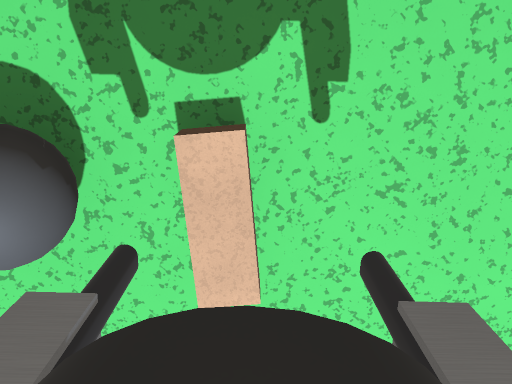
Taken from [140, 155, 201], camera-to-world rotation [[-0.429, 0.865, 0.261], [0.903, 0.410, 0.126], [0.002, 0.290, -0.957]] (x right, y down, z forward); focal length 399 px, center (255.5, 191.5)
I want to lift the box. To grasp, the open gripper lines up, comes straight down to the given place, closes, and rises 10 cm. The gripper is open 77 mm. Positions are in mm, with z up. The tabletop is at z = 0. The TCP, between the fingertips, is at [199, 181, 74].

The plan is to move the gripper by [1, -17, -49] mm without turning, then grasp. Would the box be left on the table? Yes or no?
Yes

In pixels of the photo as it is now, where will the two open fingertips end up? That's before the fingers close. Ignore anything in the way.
[132, 198] and [298, 203]

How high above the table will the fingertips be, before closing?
26 mm

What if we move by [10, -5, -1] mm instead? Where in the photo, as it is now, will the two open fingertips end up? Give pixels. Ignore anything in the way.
[115, 273] and [331, 279]

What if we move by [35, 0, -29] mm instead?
[129, 293] and [303, 298]
